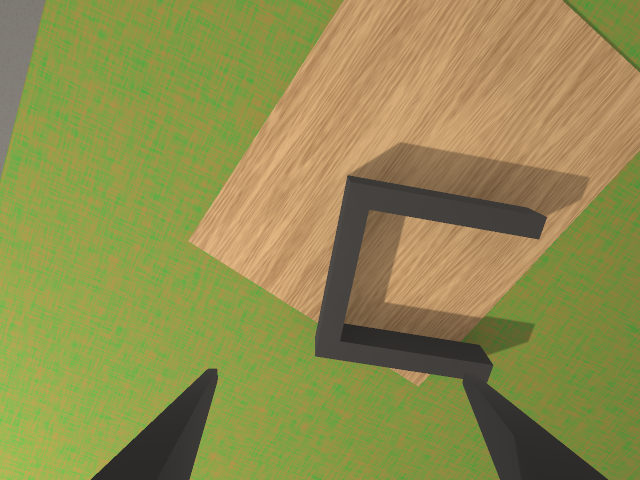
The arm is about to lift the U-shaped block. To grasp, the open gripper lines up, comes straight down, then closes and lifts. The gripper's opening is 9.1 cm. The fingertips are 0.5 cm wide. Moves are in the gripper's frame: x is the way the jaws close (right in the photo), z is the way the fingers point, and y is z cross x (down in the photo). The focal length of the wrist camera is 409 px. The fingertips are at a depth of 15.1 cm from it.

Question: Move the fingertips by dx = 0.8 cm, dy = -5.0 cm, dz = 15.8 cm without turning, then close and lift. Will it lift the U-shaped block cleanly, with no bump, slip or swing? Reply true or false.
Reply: false

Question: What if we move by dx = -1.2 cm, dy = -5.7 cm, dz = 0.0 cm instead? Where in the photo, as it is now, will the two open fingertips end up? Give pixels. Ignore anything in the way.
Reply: (172, 225) and (450, 230)

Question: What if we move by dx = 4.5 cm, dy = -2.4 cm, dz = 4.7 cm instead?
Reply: (336, 267) and (532, 271)
